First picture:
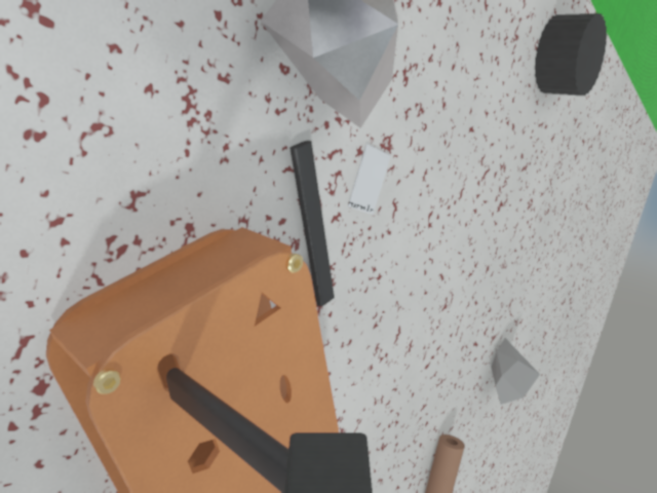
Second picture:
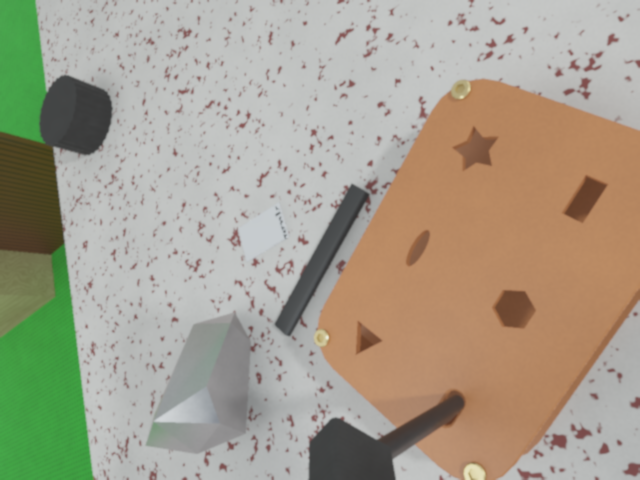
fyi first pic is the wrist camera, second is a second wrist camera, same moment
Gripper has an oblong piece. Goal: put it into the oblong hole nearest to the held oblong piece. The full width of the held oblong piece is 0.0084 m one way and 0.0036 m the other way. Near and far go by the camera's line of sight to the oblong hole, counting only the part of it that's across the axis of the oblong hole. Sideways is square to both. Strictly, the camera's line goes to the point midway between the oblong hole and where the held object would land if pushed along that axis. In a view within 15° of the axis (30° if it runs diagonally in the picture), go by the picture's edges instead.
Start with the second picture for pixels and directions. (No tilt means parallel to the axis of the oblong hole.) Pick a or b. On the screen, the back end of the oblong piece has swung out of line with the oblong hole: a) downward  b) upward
a
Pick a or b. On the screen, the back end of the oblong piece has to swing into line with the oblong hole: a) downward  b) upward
b
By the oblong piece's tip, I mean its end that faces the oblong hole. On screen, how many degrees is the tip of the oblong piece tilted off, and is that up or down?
4°, up
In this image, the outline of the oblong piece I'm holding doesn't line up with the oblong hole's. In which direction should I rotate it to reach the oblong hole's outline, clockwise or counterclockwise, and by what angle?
Counterclockwise, 11°.
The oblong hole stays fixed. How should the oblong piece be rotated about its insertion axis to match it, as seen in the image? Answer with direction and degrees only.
counterclockwise 11 degrees
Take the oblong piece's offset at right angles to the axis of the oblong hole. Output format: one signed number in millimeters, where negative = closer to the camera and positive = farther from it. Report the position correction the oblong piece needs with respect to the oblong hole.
1.6
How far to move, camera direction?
1.6 mm away from the camera.
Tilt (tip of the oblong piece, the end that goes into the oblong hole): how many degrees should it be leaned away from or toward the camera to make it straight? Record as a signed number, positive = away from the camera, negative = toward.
5°
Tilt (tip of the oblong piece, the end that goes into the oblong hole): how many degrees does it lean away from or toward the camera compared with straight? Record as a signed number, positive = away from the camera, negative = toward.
-5°
